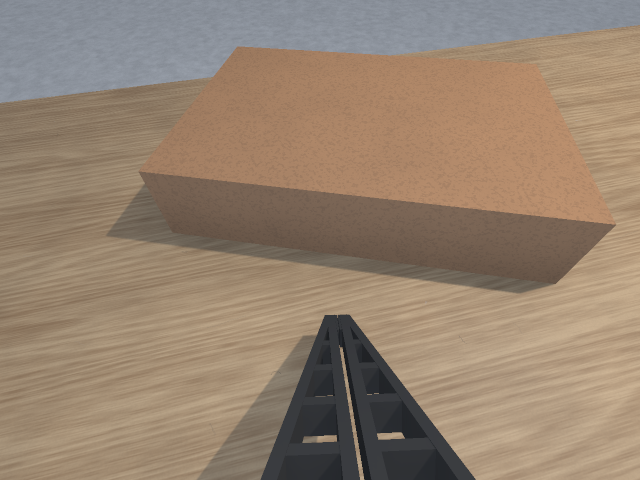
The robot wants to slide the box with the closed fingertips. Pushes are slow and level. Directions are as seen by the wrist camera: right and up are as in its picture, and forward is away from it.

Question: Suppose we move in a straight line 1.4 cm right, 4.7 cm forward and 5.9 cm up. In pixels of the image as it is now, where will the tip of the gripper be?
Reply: (357, 202)

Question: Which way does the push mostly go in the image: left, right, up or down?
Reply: up

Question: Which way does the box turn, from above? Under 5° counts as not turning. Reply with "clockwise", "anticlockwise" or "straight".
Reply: straight

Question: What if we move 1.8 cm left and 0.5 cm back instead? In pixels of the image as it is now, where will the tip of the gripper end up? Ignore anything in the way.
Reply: (295, 326)

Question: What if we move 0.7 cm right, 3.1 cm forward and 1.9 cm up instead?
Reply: (347, 272)
